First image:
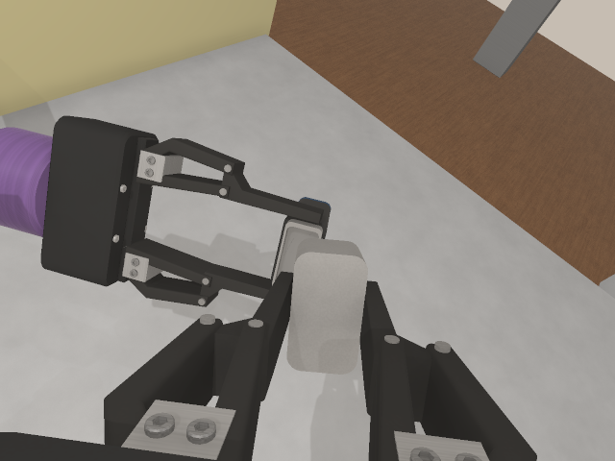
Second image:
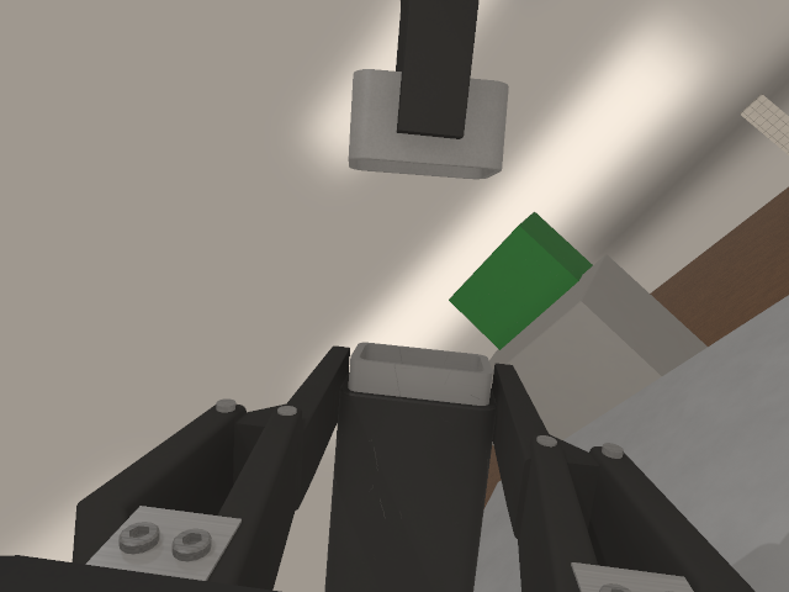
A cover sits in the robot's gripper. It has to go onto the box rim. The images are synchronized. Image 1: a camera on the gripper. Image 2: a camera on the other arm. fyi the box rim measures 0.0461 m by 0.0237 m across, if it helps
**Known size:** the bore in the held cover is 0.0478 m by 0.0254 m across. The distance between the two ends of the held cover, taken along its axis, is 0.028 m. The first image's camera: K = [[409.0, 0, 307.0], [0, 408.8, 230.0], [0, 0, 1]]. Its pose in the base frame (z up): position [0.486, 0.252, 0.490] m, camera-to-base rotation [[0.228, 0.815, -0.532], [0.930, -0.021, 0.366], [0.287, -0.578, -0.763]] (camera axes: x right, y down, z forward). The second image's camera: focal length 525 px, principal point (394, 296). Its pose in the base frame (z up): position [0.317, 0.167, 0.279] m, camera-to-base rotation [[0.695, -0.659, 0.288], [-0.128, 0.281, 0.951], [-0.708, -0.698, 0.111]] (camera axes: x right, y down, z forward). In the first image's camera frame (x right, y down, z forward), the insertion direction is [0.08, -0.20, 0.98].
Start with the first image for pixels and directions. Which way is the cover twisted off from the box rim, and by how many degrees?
Counterclockwise, 9°
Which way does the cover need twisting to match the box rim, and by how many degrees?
Clockwise, 9°
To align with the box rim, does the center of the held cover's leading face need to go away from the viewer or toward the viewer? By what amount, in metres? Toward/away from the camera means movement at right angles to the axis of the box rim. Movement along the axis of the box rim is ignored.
away, 0.007 m
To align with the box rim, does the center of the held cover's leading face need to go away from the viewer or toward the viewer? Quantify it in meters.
away, 0.007 m
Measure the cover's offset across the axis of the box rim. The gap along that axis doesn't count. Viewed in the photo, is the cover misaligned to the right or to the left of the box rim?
Right
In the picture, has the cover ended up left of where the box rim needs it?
No
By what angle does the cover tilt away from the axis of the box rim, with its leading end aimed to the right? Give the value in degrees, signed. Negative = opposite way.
-4
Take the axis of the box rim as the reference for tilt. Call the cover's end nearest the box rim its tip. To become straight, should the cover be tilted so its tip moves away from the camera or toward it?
It should be tilted so its tip moves toward the camera.
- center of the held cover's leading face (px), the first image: (324, 292)
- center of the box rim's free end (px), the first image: (296, 259)
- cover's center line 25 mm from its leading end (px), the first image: (326, 312)
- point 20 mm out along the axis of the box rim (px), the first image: (292, 268)
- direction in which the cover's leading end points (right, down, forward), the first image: [0.01, -0.19, 0.98]
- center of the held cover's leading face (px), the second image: (422, 169)
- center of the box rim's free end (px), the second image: (421, 357)
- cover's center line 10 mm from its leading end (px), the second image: (424, 140)
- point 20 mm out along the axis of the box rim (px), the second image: (427, 298)
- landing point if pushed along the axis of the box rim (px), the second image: (406, 341)
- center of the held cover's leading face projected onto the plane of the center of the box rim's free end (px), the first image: (328, 257)
